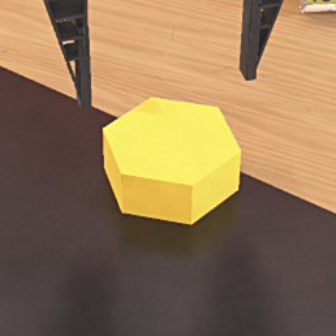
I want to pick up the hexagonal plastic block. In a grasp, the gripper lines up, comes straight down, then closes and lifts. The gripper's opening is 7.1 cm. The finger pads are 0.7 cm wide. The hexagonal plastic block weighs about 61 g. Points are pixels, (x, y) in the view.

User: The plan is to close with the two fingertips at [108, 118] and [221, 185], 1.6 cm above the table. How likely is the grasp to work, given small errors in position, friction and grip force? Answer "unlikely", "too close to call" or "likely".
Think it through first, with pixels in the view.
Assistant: Way in: clear.
The fingers overlap it by 0.8 cm from their tips.
Width at the pads: 5.6 cm
Once gripped, the pads press on it head-on.
Weight: about 61 g
Center of mass: [170, 159], 0.2 cm horizontally from the middle of where it's gripped
The pads can hold that.
Answer: likely
